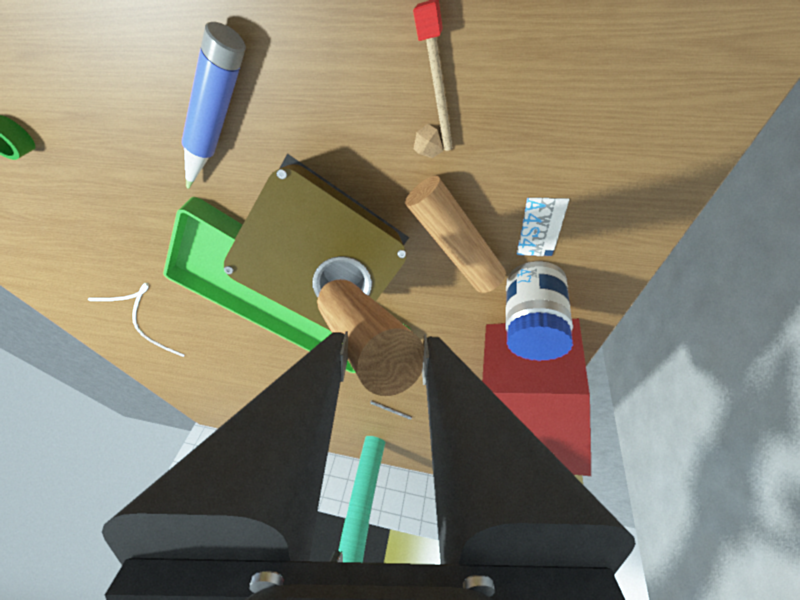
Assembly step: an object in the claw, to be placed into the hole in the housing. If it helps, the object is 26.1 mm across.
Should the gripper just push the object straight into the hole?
Not yet. Tilt the object's rear end 14° to the left and 12° away from the viewer, pivoting on its tip. Shift the object 4.8 mm away from the viewer. Then slide it straight in.
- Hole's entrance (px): x=342, y=284
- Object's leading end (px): x=340, y=300
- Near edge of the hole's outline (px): x=344, y=263
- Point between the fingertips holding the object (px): x=385, y=345
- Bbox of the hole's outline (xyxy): [319, 262, 365, 304]
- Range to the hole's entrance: 24.0 cm
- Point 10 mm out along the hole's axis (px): x=342, y=290
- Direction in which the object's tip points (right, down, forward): [-0.37, -0.25, 0.90]
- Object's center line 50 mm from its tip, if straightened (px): x=335, y=347
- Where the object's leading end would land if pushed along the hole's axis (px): x=342, y=278
